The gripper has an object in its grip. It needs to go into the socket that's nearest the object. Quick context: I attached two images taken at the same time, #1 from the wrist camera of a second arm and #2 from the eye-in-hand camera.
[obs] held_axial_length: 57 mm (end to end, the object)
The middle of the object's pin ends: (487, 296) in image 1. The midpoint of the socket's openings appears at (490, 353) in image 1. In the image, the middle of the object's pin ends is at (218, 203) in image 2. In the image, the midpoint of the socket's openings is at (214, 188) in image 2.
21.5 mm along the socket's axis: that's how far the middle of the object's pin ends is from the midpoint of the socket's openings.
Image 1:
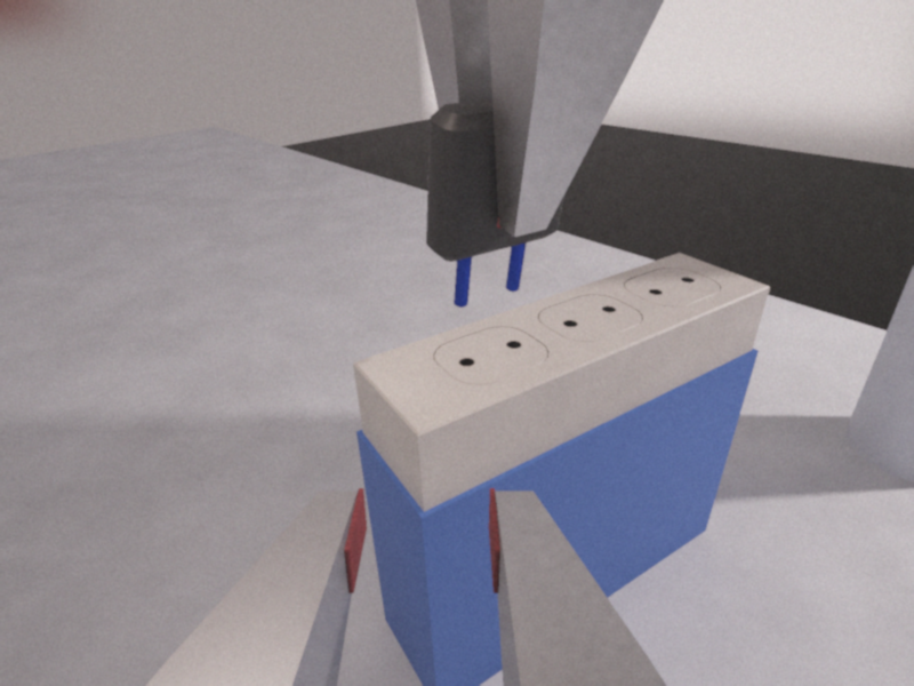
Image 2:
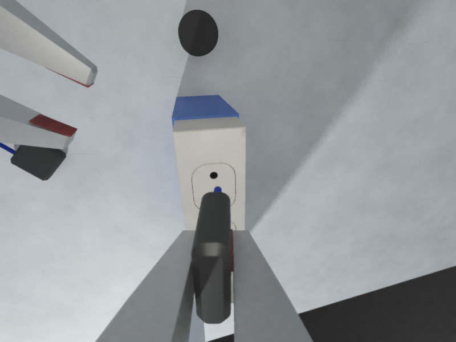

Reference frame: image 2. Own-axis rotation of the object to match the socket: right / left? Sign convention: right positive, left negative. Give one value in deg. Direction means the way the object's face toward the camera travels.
-1
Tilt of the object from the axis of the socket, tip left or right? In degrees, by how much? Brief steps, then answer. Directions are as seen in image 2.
Tip at (218, 203)
50 mm back along its center line: (213, 275)
If it were straight, that would be at (235, 273)
The difference has a component of 21.8 px left
At about 2.62 px/mm, that's 21.8 / 2.62 = 8.3 mm
Its back end leans asin(8.3 / 50) = 10° that way, so its tip points right
Final answer: right, 10°
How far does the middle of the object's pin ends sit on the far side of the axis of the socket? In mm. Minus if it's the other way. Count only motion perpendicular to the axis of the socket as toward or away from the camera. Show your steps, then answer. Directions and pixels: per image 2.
Image 2: tip at (218, 203), socket at (214, 188)
Image 1: tip at (487, 296), socket at (490, 353)
Let g be the gap along the axis, d the offset away from image 2's camera, and s the offset to the right in image 2
s ≈ 0.0 mm
In image 2 it looks 9.1 mm out along the axis: 0.5 g + 0.87 d = 9.1
In image 1 it looks 17.5 mm out along the axis: 0.85 g + 0.37 d + 0.38 s = 17.5
Solving: g = 21.4 mm, d = -1.8 mm
Final answer: -1.8
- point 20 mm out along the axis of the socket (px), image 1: (491, 298)
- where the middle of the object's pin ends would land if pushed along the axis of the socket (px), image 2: (213, 185)
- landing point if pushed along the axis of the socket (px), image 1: (487, 355)
